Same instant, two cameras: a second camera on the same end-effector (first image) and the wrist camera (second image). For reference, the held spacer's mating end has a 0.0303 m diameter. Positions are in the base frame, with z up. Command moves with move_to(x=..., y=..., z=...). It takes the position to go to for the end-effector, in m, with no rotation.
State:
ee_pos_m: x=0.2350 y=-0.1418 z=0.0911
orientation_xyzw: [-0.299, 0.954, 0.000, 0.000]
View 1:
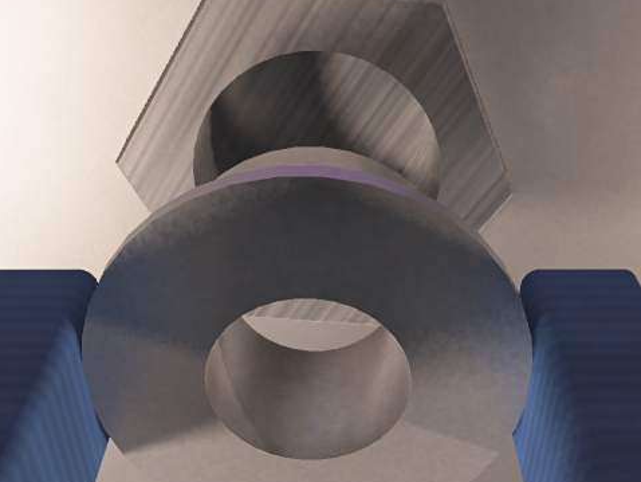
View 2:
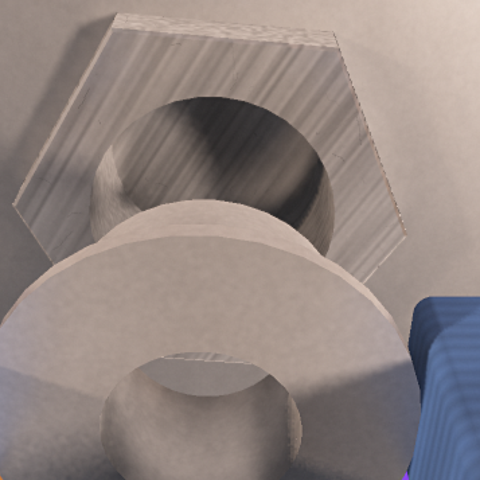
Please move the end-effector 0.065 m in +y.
move_to(x=0.2350, y=-0.0768, z=0.0911)
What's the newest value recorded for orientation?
[-0.299, 0.954, 0.000, 0.000]
